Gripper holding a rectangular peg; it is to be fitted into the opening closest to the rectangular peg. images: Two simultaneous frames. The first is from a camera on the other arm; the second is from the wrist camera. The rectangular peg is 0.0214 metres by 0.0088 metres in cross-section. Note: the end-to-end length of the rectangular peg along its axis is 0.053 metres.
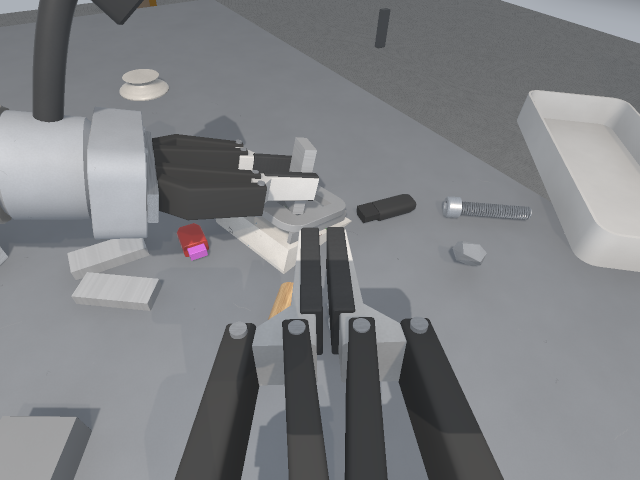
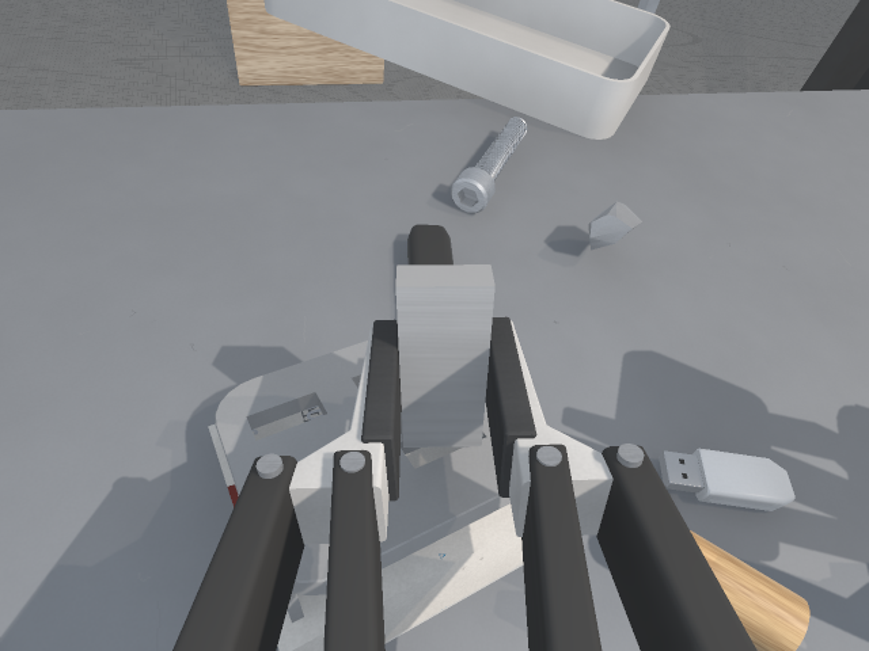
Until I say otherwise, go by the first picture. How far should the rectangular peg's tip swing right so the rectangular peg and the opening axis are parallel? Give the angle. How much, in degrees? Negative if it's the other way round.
-1
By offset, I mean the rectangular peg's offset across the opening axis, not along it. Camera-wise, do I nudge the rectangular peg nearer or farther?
nearer
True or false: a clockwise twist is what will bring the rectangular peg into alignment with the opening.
False
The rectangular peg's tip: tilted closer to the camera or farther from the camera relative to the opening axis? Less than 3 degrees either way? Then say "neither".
neither
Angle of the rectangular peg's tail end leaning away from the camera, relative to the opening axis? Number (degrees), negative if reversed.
-1
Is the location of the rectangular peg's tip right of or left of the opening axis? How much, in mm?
1.5 mm right
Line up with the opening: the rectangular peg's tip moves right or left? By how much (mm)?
1.5 mm left
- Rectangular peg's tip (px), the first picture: (293, 206)
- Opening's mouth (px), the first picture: (291, 207)
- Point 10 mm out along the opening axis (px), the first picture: (293, 195)
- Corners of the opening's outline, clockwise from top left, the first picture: (276, 201), (285, 199), (306, 212), (297, 215)
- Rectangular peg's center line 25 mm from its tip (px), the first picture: (299, 178)
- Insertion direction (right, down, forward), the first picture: [-0.23, 0.81, 0.54]
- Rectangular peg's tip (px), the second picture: (442, 434)
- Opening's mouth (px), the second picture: (442, 440)
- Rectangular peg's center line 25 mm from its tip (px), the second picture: (443, 368)
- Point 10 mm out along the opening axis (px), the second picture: (442, 414)
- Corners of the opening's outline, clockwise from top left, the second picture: (397, 443), (467, 414), (487, 436), (414, 469)
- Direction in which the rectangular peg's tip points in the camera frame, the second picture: [-0.01, 0.78, 0.62]
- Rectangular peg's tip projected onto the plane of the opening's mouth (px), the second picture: (442, 435)
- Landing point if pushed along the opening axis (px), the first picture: (293, 207)
